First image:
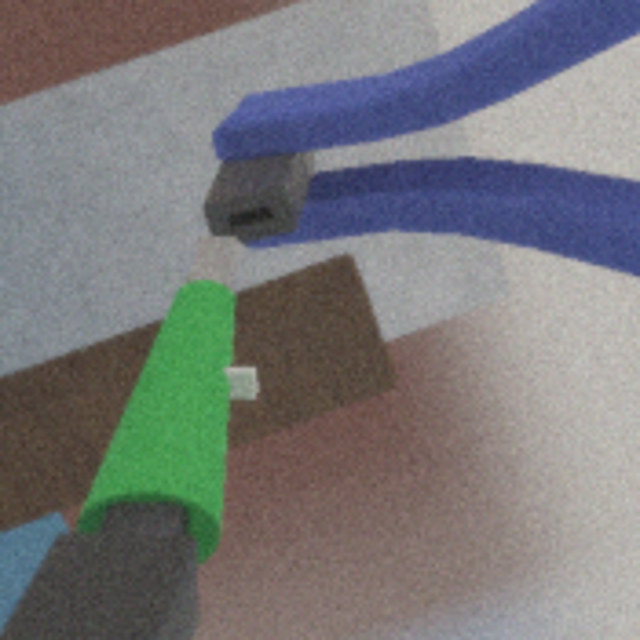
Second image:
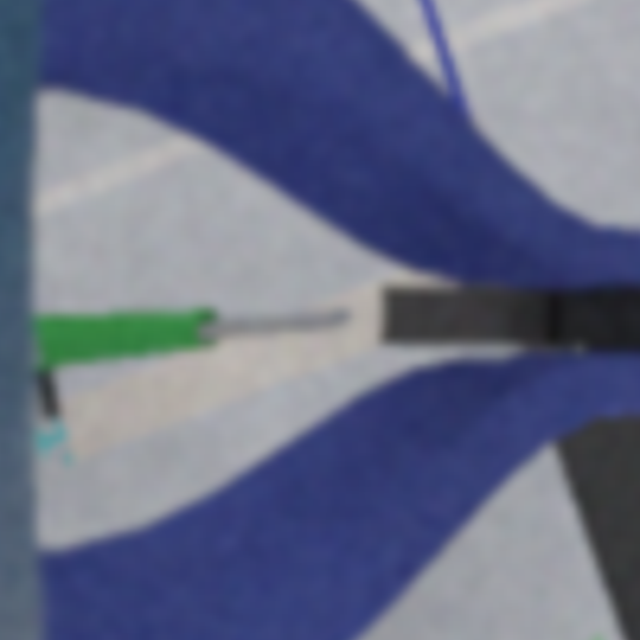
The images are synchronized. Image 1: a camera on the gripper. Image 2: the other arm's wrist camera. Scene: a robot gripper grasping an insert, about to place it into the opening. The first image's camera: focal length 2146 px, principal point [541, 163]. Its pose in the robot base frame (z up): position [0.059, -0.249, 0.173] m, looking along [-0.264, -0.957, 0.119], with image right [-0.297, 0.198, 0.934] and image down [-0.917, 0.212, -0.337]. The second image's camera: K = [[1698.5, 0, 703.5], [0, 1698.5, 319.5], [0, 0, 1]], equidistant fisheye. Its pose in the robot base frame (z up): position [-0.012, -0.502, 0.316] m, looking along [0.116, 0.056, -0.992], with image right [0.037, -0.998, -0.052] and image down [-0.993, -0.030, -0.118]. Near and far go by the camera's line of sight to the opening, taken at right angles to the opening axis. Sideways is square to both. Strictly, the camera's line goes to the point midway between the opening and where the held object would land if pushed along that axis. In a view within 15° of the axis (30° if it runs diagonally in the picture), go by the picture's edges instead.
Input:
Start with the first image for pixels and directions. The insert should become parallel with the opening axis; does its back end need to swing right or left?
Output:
left
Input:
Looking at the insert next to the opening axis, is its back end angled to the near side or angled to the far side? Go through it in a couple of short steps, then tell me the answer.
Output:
If it were straight, the insert would be seen about 19° from end-on
It's seen about 23° from end-on
Its back end leans 23 - 19 = 4° to the far side, so its tip points to the near side
So: far side
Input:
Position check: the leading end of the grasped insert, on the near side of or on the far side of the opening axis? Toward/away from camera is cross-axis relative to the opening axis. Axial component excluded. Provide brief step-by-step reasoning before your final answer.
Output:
The first image: tip at [218, 242], opening at [249, 217]
The second image: tip at [343, 317], opening at [400, 318]
Let g be the gap along the axis, d the offset away from the first image's camera, and s the offset to the right in the first image
s ≈ -2.1 mm
In the first image it looks 3.4 mm out along the axis: 0.31 g + 0.95 d + 0.01 s = 3.4
In the second image it looks 5.3 mm out along the axis: 0.91 g - 0.22 d + 0.34 s = 5.3
Solving: g = 6.9 mm, d = 1.3 mm
So: far side
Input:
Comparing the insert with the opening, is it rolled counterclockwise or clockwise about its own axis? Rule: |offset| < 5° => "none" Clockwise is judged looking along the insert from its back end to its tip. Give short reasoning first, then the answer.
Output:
Across its tip, its midline runs from [195, 242] to [241, 242]
Matched to the opening, that would run from [196, 247] to [240, 237]
So it's rolled about 15° clockwise
So: clockwise
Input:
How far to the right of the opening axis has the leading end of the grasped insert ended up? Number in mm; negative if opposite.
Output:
-2.1
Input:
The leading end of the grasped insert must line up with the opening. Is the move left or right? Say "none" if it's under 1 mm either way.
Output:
right
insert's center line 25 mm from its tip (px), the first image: [193, 346]
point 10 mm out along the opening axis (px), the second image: [301, 317]
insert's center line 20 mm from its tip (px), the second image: [158, 332]
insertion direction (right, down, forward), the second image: [0.97, 0.01, -0.24]
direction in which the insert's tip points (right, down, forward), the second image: [0.97, -0.07, -0.22]
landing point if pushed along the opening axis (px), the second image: [411, 318]
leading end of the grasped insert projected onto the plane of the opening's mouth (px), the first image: [226, 222]
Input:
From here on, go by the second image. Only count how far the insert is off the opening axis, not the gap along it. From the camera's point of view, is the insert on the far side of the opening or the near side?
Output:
The far side
